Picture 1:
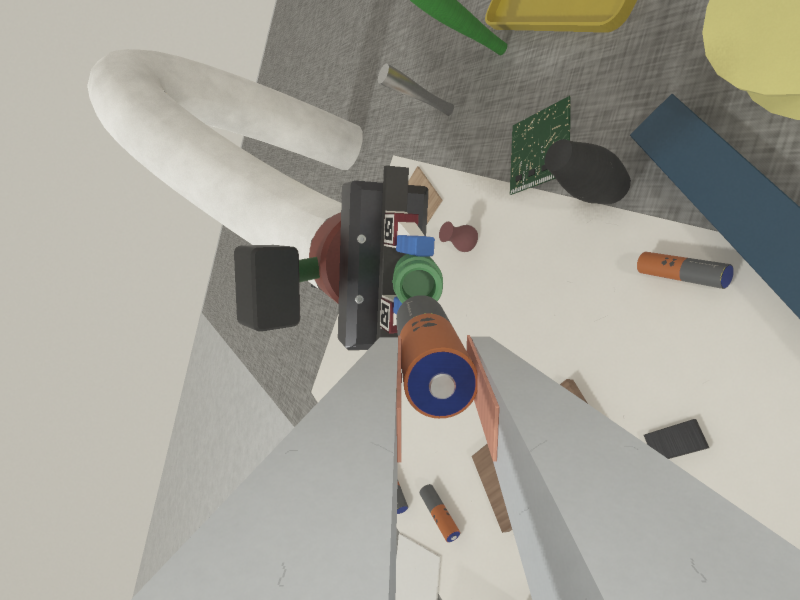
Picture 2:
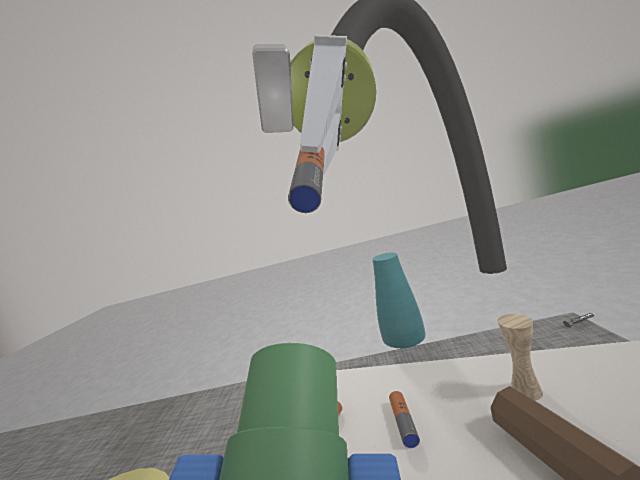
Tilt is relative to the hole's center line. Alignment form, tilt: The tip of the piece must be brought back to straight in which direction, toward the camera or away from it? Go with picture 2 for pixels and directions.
The tip must be brought back 2° away from the camera.
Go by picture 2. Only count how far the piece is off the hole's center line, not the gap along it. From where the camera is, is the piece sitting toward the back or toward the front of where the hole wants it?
front
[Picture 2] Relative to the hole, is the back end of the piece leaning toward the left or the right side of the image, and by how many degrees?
Toward the right side, 3 degrees
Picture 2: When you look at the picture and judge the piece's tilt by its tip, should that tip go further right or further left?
The tip should go further right.
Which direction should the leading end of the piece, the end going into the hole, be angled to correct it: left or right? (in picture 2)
right
